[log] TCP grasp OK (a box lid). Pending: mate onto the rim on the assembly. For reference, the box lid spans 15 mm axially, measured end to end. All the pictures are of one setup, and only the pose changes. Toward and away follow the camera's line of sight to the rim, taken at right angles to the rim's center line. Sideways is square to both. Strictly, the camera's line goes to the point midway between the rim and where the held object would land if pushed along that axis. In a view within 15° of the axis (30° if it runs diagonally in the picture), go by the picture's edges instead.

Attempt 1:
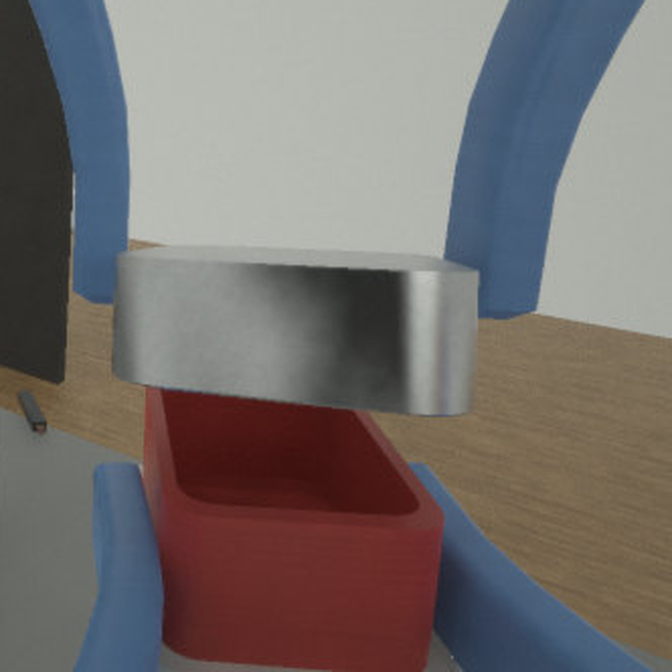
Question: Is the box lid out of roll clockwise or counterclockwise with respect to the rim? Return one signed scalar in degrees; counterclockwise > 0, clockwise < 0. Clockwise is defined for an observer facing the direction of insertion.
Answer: -16
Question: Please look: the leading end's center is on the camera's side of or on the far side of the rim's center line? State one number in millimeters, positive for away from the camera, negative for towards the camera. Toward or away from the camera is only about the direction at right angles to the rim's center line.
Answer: -7.0
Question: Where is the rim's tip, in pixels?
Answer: (268, 432)

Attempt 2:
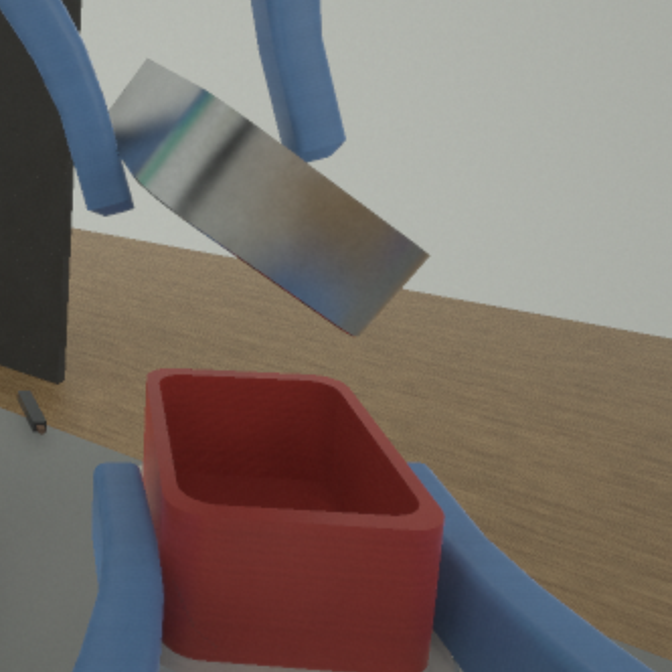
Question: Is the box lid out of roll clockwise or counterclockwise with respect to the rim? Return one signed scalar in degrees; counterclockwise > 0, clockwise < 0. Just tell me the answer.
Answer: +9
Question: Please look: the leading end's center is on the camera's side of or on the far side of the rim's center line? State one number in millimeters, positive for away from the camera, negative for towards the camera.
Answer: +12.3
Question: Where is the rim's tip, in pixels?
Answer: (268, 432)

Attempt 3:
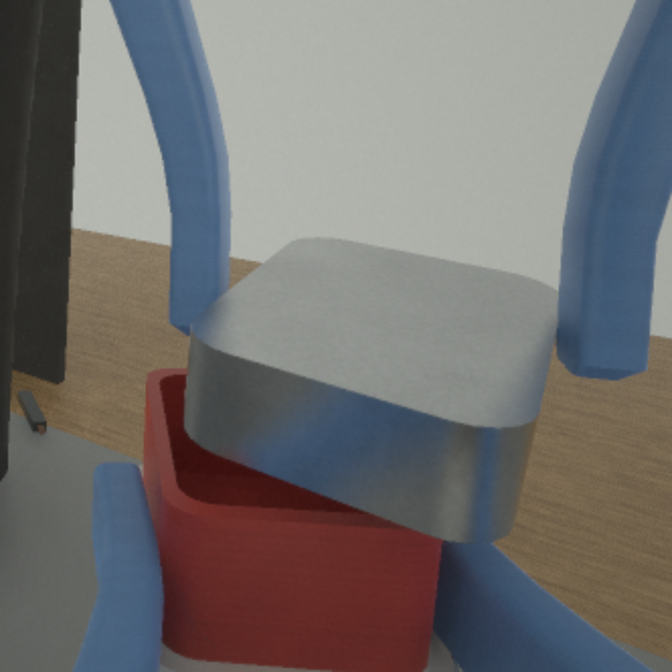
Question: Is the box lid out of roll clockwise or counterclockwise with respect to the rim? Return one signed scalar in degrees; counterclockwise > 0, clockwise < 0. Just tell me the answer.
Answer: -31
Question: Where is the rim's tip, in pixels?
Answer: (268, 432)

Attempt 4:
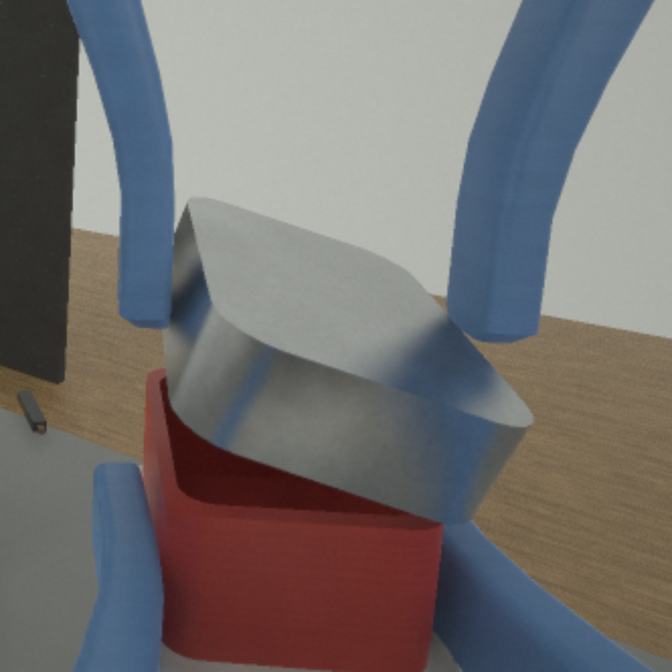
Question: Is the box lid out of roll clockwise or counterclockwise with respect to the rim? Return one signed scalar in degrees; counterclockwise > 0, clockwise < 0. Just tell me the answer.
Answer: 0
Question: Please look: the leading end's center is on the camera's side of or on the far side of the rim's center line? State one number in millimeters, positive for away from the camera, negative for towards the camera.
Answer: +1.5
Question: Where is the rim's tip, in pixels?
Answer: (268, 432)

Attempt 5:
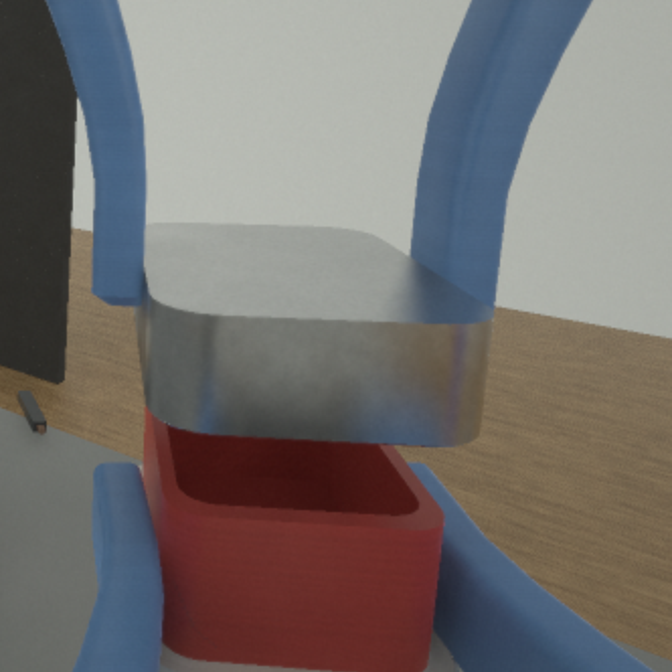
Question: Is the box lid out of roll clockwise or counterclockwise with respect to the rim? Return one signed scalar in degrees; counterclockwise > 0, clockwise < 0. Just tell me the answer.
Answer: 0
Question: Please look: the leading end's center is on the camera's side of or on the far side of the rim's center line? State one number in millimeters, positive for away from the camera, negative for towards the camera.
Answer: 0.0
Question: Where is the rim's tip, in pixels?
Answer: (268, 432)

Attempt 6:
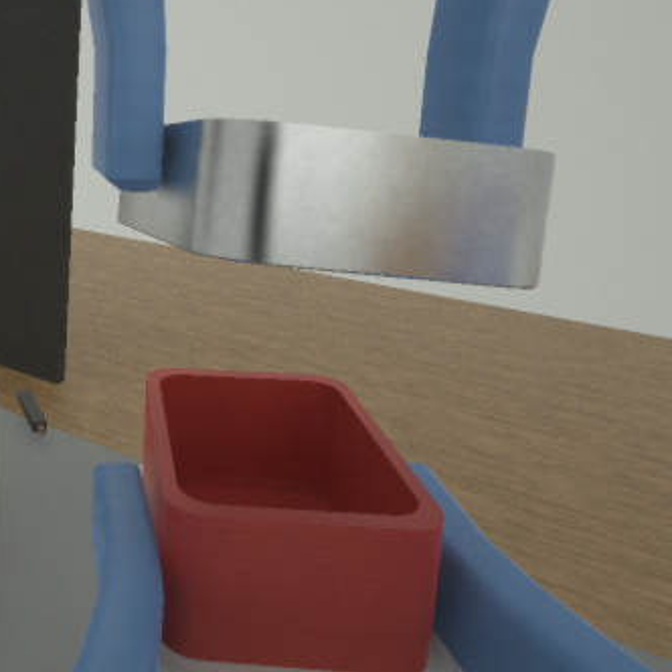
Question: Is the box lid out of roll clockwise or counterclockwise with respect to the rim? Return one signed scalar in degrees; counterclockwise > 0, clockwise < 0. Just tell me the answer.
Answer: +10
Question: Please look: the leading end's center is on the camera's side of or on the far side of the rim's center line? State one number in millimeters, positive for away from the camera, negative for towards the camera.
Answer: -5.6
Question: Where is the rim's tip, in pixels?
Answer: (268, 432)

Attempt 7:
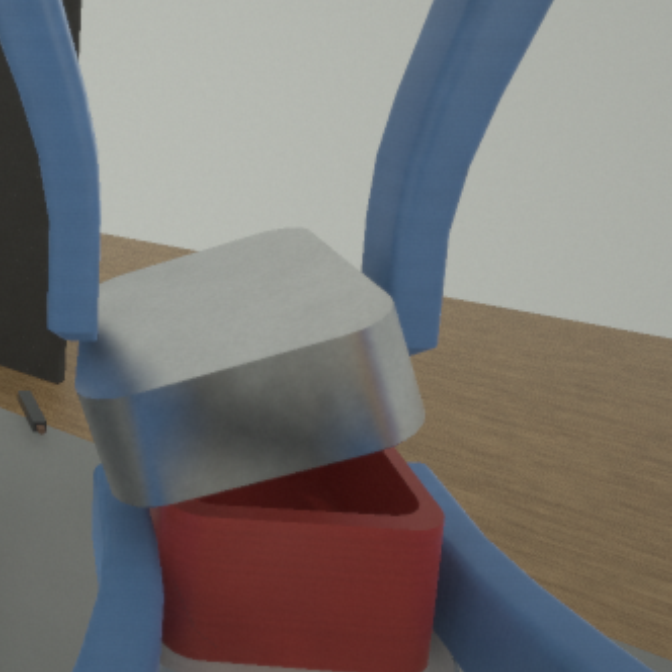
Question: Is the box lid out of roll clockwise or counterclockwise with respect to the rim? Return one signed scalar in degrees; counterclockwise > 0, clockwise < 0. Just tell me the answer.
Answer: 0
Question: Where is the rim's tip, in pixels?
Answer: (268, 432)

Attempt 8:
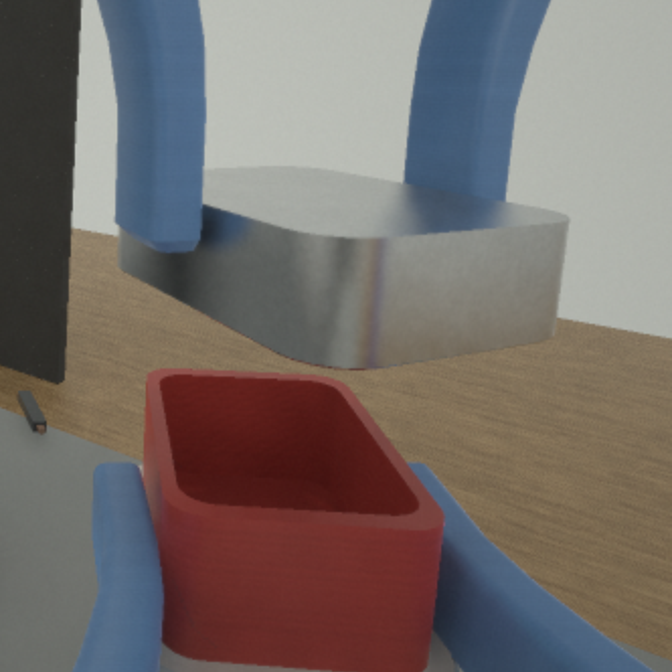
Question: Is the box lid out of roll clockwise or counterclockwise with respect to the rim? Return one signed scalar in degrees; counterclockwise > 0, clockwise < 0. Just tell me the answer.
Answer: +26
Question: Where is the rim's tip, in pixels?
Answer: (268, 432)
